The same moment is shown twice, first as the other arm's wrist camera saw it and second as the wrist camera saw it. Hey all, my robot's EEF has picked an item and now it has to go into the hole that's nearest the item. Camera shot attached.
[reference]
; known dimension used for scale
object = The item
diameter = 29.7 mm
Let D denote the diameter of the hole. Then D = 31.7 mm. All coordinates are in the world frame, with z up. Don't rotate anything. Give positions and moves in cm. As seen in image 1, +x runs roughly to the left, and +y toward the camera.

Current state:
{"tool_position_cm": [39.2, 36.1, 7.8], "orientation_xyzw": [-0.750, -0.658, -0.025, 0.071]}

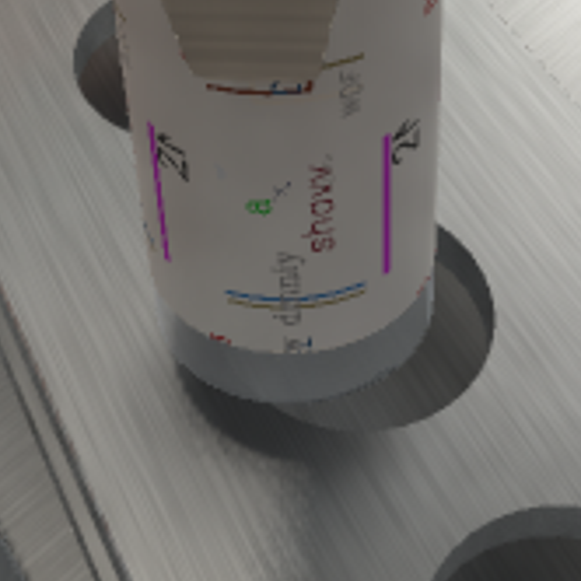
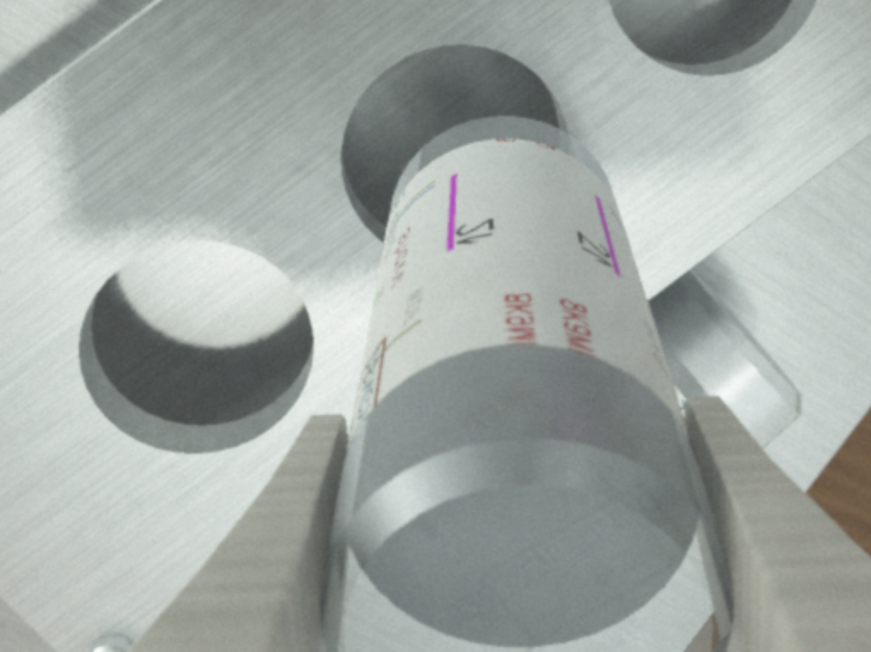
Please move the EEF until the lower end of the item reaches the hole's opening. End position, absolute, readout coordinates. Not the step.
[38.5, 35.7, 7.2]
